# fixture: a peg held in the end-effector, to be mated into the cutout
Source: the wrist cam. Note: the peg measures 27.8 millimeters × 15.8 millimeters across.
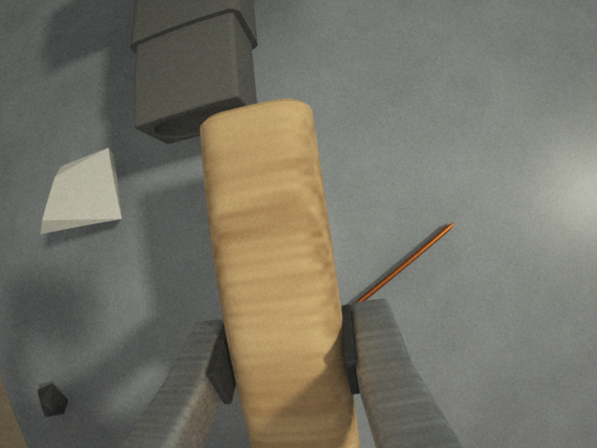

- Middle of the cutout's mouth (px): [197, 123]
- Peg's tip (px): [254, 116]
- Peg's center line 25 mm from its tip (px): [266, 217]
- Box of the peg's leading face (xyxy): [204, 99, 306, 131]
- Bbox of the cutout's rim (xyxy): [154, 106, 242, 137]
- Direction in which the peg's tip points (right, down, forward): [-0.14, -0.99, -0.03]
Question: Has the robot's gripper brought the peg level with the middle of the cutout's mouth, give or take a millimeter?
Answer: No
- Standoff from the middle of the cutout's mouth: 8 mm
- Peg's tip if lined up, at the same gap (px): [199, 148]
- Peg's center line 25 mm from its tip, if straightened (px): [267, 217]
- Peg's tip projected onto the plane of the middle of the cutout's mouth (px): [251, 86]
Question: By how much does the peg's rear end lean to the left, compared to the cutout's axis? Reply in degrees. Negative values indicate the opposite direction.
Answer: 0
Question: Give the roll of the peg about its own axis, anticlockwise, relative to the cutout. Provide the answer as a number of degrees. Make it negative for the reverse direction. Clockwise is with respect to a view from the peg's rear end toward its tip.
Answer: -1
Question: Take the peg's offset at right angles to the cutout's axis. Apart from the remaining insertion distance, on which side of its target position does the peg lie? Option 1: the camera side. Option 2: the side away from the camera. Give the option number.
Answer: 1
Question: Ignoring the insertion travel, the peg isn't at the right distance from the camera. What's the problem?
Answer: It's too close to the camera.
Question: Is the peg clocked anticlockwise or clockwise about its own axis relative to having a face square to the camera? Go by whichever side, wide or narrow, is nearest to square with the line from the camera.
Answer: Anticlockwise
